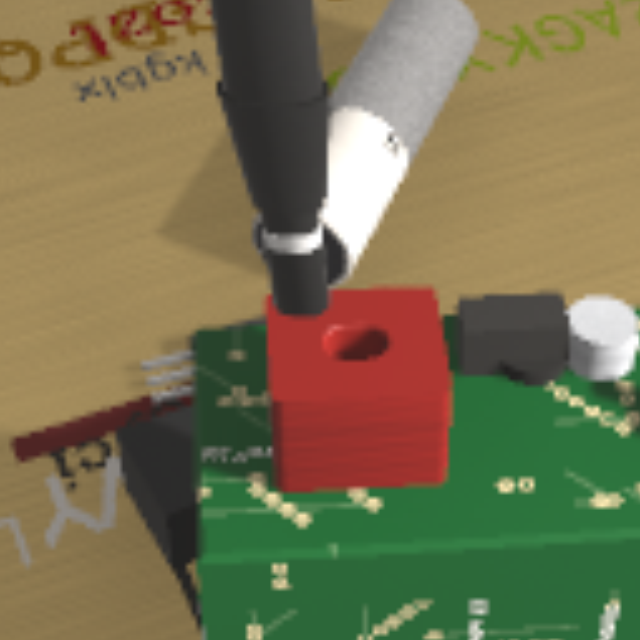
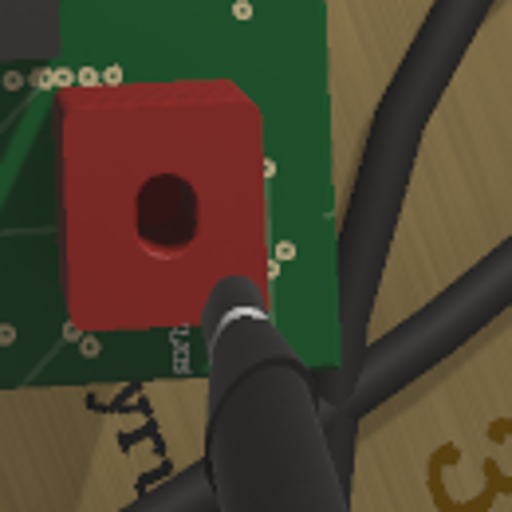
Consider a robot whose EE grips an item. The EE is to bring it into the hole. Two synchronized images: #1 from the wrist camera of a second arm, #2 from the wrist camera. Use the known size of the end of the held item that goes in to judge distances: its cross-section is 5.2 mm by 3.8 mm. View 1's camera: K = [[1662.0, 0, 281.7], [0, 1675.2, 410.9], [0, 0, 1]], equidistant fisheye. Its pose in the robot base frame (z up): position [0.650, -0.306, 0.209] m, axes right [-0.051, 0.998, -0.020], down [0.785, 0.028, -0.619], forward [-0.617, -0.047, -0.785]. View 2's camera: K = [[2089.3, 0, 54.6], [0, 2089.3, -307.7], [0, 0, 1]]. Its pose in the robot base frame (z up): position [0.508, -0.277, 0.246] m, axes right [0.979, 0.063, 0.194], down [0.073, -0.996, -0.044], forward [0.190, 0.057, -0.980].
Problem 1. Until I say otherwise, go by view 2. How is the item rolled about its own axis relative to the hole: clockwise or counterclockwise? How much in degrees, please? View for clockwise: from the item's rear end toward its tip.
Clockwise, 26 degrees
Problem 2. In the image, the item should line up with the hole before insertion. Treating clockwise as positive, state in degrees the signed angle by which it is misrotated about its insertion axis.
+26°
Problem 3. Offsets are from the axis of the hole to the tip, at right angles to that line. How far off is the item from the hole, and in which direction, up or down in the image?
5 mm down
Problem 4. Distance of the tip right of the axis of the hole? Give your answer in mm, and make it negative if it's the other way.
+4
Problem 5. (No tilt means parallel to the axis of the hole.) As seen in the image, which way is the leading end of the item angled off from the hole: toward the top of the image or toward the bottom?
top
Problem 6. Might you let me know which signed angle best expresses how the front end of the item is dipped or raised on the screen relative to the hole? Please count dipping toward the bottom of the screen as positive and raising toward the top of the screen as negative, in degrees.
-5°
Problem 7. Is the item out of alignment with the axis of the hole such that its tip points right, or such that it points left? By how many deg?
Right, 4 degrees
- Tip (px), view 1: [302, 304]
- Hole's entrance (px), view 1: [356, 341]
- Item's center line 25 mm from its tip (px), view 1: [268, 54]
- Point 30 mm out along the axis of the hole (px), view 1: [356, 67]
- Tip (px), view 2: [231, 308]
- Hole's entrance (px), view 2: [166, 216]
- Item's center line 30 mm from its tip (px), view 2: [275, 487]
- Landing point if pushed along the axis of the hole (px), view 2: [215, 282]
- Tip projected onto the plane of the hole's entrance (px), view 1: [303, 370]
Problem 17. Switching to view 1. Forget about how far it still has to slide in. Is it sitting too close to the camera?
Yes
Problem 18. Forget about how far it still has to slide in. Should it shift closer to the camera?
No
